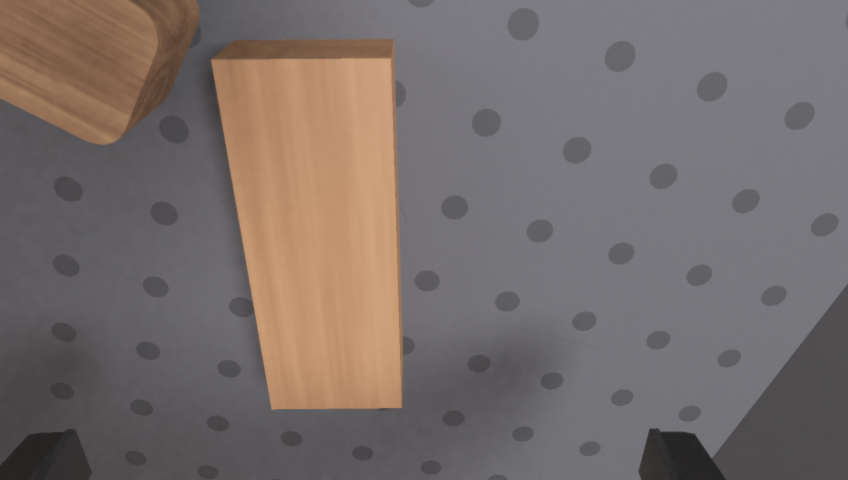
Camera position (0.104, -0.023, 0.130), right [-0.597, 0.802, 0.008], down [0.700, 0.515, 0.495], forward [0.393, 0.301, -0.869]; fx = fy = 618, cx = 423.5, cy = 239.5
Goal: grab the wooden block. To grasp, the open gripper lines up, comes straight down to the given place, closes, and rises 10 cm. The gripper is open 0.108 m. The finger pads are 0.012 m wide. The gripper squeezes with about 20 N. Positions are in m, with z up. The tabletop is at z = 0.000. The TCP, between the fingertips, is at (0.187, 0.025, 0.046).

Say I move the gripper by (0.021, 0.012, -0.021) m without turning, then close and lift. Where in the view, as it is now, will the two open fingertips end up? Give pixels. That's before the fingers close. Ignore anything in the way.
(138, 451) and (584, 450)

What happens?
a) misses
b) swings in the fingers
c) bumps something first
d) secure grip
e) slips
a

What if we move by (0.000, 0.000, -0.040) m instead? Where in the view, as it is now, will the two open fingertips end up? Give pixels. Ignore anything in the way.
(160, 323) and (592, 324)
